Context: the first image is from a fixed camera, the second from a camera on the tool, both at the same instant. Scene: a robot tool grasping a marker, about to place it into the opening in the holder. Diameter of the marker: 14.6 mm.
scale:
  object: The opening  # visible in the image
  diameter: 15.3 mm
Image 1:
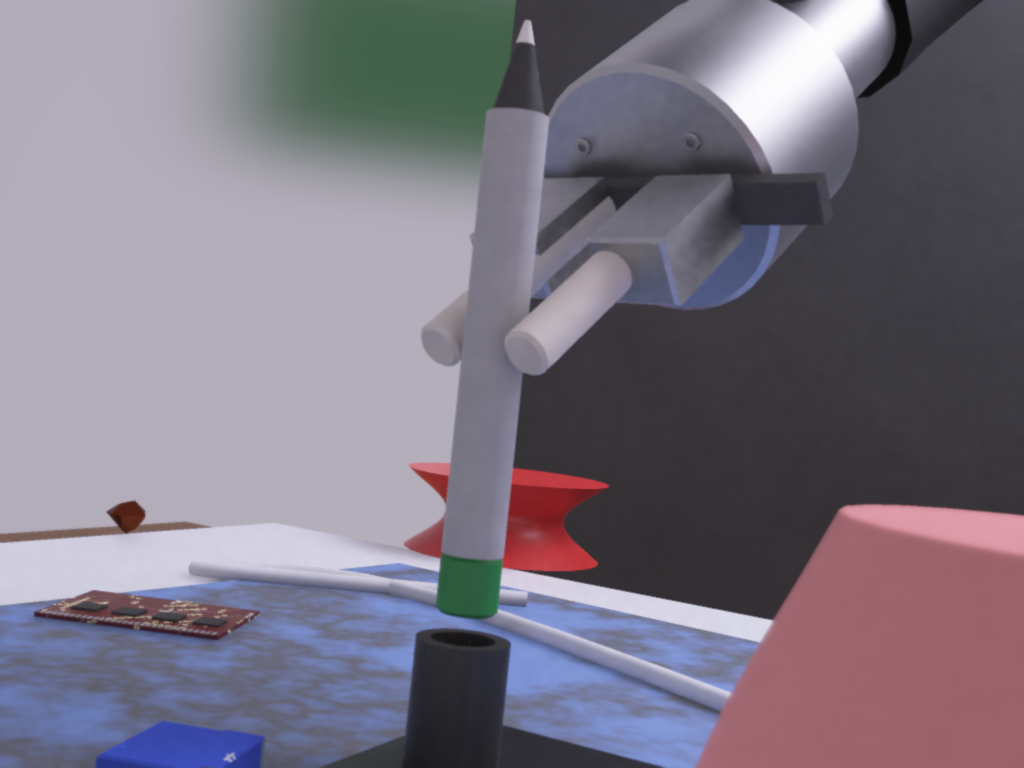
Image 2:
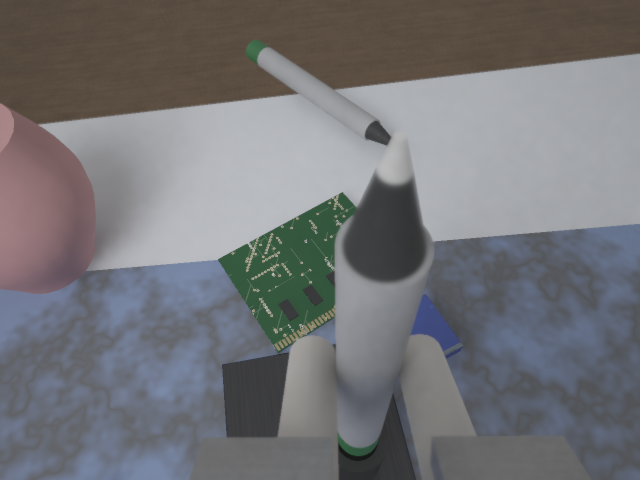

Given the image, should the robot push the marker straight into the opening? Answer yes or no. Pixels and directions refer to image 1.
Yes. It's lined up and straight, so guide it straight in.
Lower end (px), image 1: [466, 613]
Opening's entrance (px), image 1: [463, 639]
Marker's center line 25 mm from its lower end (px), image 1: [477, 506]
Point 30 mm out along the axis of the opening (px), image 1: [476, 511]
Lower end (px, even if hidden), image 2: [357, 433]
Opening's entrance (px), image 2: [356, 437]
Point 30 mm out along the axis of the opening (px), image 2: [360, 415]
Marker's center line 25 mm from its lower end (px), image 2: [360, 414]
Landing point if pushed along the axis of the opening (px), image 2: [357, 437]
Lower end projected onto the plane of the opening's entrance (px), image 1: [463, 639]
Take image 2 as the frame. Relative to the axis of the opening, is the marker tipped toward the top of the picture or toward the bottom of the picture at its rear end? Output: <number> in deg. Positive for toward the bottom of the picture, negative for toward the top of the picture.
0
